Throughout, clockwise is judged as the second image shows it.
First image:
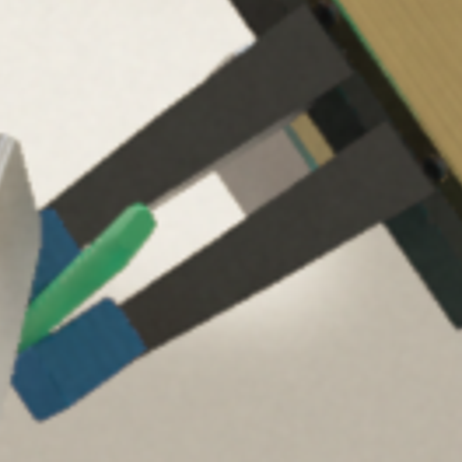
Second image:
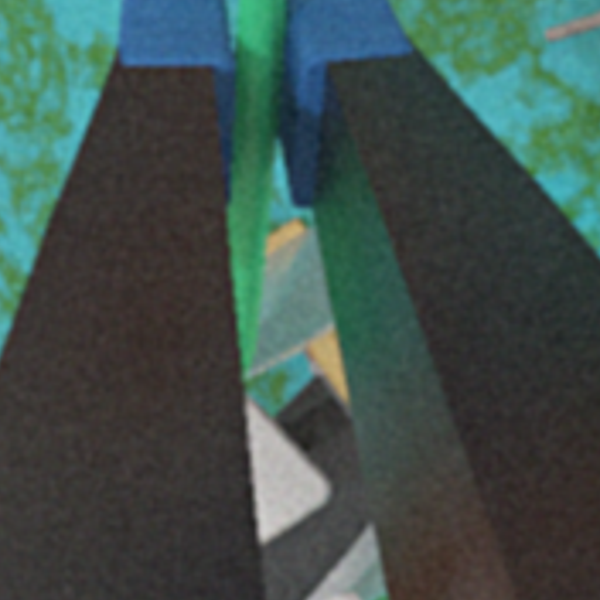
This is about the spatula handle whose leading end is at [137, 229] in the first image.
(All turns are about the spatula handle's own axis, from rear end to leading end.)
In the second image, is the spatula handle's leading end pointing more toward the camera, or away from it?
Away

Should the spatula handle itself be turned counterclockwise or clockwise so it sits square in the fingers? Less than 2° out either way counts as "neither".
Counterclockwise
